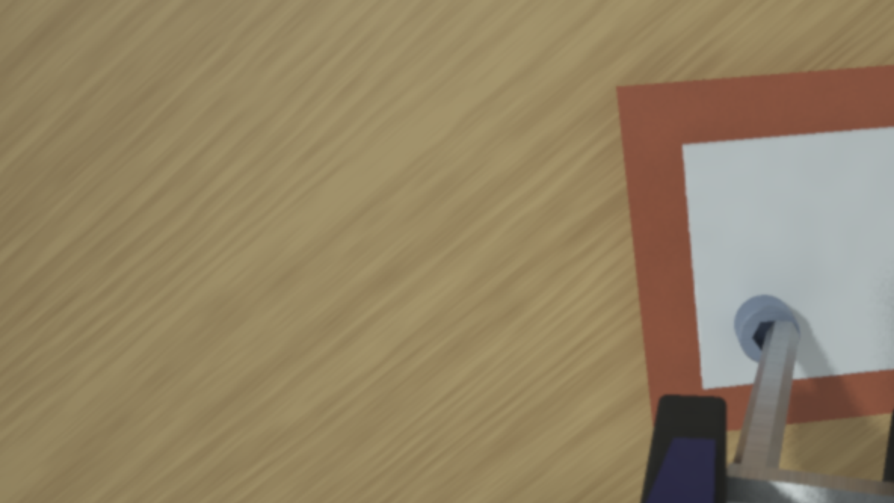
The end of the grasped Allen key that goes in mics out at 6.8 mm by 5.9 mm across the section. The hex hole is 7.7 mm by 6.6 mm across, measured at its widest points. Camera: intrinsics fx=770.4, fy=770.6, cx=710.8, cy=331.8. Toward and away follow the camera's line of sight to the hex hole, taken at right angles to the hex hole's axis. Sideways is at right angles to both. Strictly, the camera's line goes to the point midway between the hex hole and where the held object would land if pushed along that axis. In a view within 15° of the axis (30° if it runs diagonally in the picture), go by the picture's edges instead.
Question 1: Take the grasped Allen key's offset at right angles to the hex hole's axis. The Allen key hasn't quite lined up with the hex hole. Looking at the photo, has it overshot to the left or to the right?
It has overshot to the right.

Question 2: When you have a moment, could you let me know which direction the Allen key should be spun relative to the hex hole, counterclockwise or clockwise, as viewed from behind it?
Counterclockwise

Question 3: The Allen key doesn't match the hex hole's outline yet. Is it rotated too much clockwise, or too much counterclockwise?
It's rotated too much clockwise.

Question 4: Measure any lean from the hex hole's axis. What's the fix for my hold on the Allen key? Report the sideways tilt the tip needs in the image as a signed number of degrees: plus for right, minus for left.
-15°

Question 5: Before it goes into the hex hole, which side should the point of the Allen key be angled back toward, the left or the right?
It should be angled back toward the left.

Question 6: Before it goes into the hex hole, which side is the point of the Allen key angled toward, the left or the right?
It's angled toward the right.
